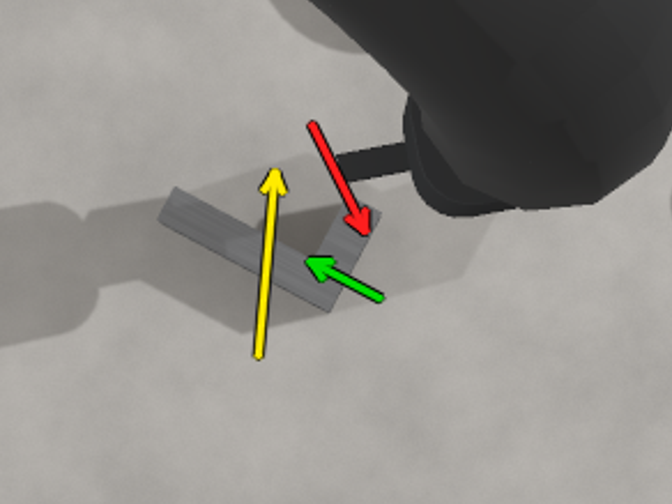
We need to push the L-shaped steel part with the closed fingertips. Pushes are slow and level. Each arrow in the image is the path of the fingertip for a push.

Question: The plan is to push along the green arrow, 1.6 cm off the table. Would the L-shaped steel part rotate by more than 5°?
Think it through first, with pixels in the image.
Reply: The push goes from (379, 298) to (310, 261).
In the image, it goes mostly left.
The center of mass is at (279, 247).
The push's line passes through the center of mass.
Pushing left, through the center of mass, slides it with almost no turn.
Answer: No
